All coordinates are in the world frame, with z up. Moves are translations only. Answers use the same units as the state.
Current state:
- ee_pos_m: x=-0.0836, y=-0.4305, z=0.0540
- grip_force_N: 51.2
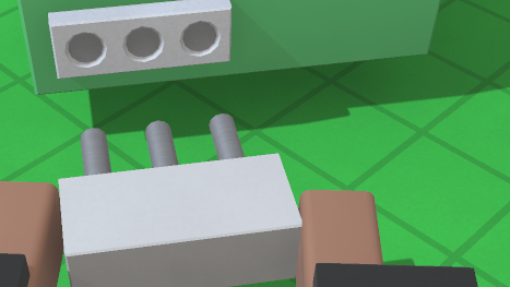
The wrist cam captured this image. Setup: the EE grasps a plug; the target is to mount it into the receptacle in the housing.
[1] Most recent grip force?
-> 51.2 N
